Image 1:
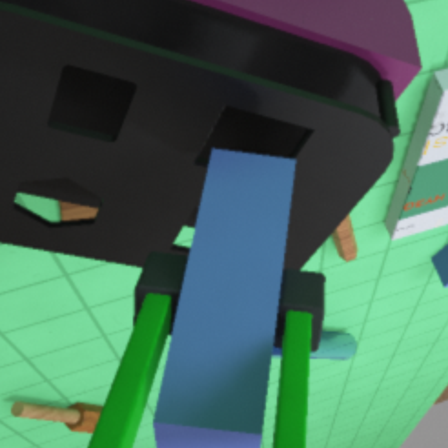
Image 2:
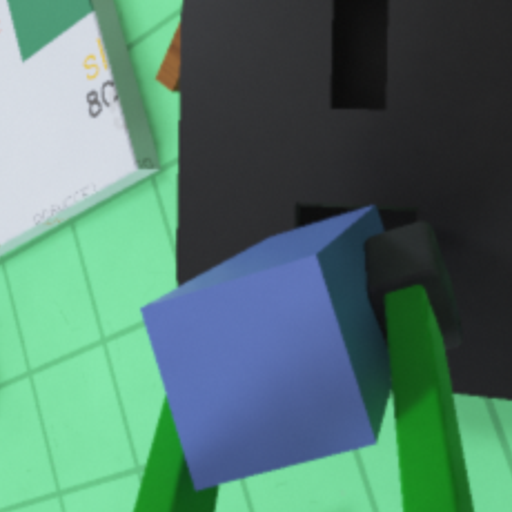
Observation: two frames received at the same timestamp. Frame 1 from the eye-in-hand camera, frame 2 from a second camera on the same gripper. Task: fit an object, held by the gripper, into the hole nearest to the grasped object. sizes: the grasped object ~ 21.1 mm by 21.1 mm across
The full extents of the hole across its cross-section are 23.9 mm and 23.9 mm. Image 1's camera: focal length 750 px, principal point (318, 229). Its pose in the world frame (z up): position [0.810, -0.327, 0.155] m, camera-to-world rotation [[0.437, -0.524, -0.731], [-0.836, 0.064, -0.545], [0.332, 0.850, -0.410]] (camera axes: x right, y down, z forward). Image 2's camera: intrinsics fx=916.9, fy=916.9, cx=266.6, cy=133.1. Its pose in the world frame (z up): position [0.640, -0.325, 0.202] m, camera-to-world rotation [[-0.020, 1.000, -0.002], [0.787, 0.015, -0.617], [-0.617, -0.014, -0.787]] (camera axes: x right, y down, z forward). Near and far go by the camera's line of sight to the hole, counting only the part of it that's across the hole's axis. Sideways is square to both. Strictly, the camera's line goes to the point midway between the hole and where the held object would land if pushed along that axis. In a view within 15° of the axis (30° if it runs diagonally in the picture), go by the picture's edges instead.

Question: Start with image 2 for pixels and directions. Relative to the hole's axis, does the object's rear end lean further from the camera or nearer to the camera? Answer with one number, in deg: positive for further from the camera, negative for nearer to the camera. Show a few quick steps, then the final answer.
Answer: If it were straight, the object would be seen about 18° from end-on
It's seen about 11° from end-on
Its rear end leans 18 - 11 = 7° nearer to the camera, so its tip points further from the camera
=> -7
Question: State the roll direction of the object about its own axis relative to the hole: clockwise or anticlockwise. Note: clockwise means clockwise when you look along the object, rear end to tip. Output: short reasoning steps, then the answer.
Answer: Across its tip, its midline runs from (322, 221) to (356, 329)
Matched to the hole, that would run from (340, 218) to (338, 331)
So it's rolled about 19° anticlockwise
=> Anticlockwise
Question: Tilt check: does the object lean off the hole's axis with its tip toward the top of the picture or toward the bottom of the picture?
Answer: Up
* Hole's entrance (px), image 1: (252, 147)
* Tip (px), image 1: (252, 181)
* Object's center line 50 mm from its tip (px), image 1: (224, 350)
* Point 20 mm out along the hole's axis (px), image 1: (253, 207)
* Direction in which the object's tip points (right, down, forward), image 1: [0.07, -0.79, 0.61]
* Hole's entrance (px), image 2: (354, 268)
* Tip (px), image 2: (339, 275)
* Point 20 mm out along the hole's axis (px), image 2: (325, 283)
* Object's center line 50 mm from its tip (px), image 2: (291, 331)
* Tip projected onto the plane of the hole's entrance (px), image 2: (355, 267)
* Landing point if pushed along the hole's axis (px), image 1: (251, 147)
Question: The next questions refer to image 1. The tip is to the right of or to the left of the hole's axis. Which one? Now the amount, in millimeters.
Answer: Left, 0.2 mm
